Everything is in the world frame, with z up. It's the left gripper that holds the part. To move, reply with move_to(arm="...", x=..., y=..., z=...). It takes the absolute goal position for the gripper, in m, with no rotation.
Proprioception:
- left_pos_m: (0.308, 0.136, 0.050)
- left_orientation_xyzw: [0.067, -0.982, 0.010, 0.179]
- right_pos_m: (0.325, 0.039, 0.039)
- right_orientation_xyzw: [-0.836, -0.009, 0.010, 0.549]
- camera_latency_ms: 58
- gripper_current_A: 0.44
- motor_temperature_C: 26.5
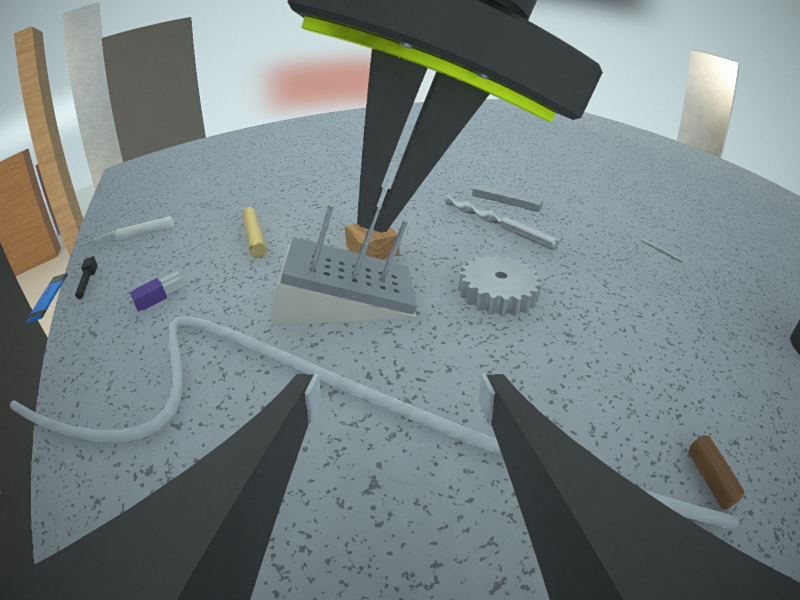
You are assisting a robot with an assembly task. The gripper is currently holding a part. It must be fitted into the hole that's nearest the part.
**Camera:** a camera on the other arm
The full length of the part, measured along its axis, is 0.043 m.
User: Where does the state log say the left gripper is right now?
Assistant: (0.308, 0.136, 0.050)
